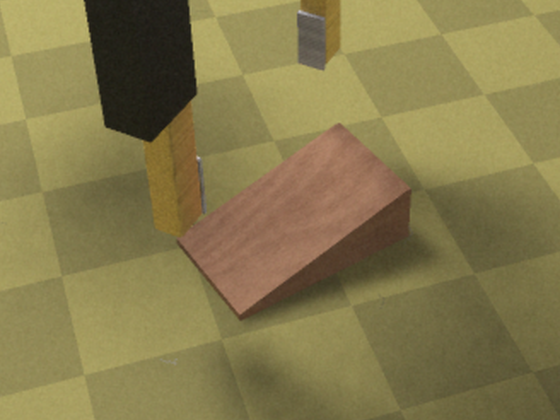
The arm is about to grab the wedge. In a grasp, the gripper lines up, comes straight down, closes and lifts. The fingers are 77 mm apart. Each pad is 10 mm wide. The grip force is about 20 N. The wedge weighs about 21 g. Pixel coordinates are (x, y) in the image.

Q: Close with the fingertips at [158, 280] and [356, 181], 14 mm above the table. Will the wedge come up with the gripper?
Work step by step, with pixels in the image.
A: Way in: a finger hits the wedge at [367, 149].
Answer: No.
